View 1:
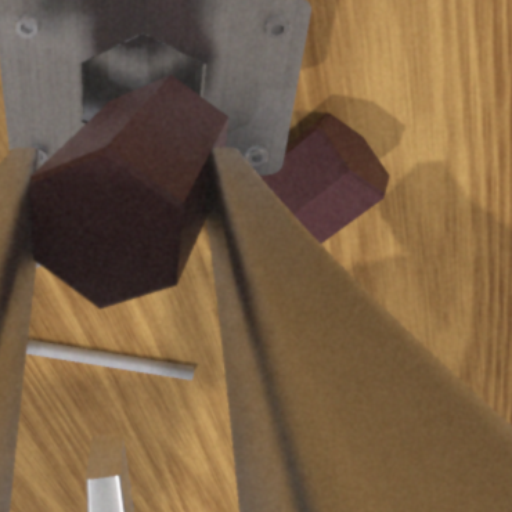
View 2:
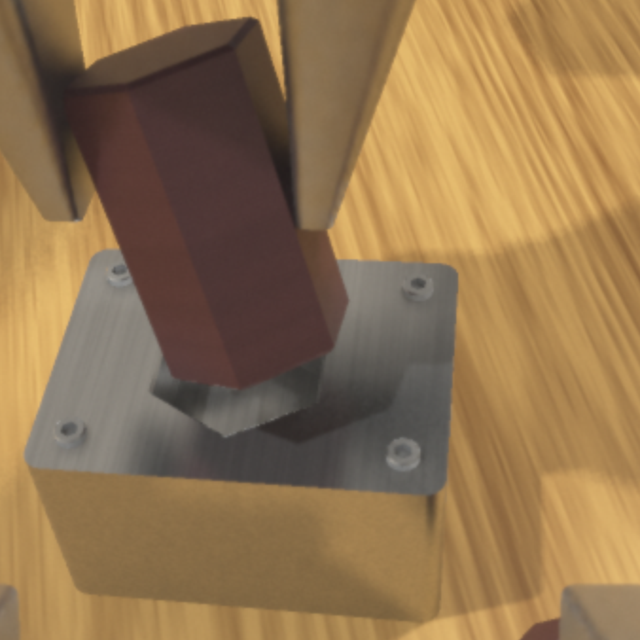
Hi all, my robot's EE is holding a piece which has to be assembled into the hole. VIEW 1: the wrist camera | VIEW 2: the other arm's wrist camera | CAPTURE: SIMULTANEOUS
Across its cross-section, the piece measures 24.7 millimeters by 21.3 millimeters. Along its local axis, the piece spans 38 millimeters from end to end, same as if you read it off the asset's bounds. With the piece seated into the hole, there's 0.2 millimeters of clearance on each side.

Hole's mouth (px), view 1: (141, 93)
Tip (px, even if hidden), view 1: (167, 140)
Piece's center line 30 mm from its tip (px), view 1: (119, 208)
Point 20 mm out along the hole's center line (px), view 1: (143, 166)
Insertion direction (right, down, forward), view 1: [0.00, -0.64, 0.77]
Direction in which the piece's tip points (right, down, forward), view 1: [0.28, -0.32, 0.90]
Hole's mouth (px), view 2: (240, 359)
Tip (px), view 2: (263, 343)
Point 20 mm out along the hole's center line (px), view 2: (224, 252)
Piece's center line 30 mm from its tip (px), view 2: (183, 121)
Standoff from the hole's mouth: 8.2 mm
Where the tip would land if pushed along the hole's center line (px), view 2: (269, 385)
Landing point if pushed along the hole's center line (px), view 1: (165, 111)
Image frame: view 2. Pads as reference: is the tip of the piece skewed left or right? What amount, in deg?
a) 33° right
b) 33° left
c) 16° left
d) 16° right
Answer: d
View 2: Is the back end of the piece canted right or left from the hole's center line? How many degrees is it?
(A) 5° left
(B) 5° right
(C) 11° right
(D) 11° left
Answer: D
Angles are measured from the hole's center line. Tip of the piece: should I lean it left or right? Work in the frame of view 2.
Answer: Left.
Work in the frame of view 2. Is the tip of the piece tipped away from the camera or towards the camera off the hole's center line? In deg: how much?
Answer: Towards, 23°
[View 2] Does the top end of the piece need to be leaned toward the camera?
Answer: Yes
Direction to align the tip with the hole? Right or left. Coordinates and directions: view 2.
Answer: Left
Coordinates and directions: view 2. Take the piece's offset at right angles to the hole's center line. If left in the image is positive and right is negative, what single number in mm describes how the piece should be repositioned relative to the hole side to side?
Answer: +3.3 mm
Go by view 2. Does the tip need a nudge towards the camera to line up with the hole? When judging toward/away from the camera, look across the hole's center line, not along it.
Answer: No
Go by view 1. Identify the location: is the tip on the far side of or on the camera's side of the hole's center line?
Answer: Far side
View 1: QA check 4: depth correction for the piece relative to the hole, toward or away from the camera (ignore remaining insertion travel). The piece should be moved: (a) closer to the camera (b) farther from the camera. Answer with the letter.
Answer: a
